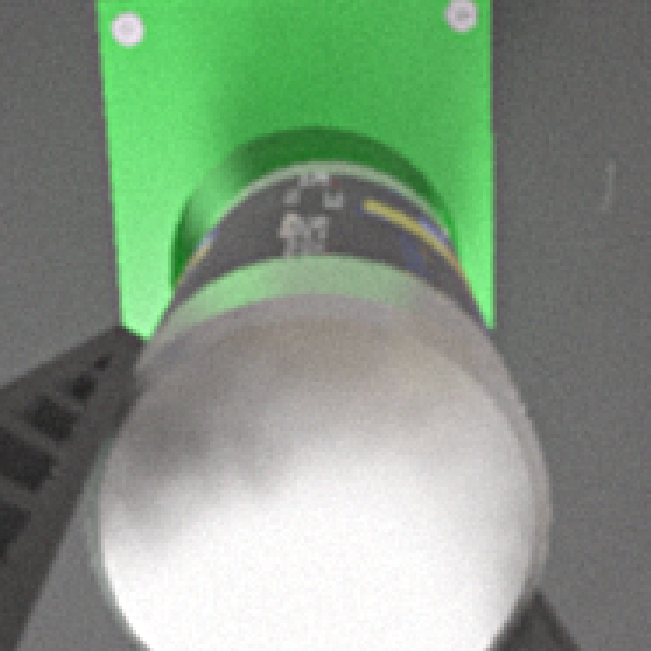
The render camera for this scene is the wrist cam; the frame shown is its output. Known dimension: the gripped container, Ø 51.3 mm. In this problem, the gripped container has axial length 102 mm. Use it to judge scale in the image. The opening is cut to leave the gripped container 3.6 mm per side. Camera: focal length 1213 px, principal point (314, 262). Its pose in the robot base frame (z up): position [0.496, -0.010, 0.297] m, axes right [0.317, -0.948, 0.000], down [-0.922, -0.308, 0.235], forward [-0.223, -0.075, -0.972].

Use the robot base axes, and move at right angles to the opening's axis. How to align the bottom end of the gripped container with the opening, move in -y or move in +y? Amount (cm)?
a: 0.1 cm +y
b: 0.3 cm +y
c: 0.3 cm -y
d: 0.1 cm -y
b
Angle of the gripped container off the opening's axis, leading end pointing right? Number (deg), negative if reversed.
1.3
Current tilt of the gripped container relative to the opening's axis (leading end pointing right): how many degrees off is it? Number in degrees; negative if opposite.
1.3
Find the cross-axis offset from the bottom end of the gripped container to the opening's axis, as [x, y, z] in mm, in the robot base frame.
[0.5, 2.7, 0.0]
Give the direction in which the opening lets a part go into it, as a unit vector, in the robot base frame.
[0.00, 0.00, -1.00]
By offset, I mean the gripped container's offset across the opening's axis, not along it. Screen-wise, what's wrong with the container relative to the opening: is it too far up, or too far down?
It's too far down on the screen.
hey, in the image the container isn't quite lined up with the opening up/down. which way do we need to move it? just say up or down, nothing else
up
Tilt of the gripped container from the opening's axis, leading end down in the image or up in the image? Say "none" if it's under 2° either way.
none
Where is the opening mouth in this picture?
(314, 271)
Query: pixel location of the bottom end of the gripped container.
(327, 294)
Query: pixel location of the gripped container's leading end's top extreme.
(327, 171)
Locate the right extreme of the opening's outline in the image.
(460, 271)
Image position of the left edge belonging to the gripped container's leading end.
(203, 293)
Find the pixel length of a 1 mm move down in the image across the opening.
4.9
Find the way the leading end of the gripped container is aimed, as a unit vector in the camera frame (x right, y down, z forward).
[0.02, -0.22, 0.97]
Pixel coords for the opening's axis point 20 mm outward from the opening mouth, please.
(314, 298)
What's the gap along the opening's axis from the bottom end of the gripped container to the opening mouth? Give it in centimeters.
Hard to tell from nearly end-on: roughly 0 to 2 cm. A look from the side would help.
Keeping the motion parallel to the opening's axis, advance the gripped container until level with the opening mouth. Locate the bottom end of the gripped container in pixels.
(326, 278)
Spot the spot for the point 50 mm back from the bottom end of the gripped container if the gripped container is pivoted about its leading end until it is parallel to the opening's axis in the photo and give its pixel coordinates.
(330, 381)
